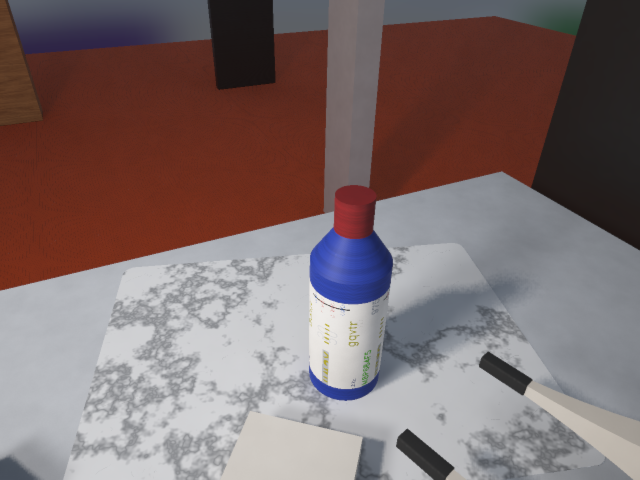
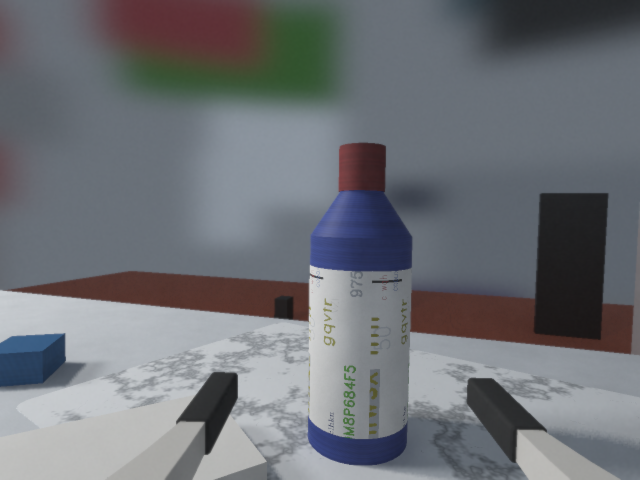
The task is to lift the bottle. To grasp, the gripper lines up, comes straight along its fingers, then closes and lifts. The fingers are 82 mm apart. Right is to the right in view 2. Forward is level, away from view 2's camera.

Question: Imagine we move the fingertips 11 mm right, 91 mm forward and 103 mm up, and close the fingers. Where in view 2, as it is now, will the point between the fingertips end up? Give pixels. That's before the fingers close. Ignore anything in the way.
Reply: (362, 147)

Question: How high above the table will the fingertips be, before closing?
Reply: 176 mm

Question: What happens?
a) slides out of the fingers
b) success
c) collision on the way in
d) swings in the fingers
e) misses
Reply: a

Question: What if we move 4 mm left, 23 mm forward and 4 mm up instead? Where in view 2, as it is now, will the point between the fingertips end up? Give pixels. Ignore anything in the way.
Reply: (337, 356)

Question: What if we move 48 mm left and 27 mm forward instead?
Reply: (235, 360)

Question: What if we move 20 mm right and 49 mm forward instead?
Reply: (384, 345)
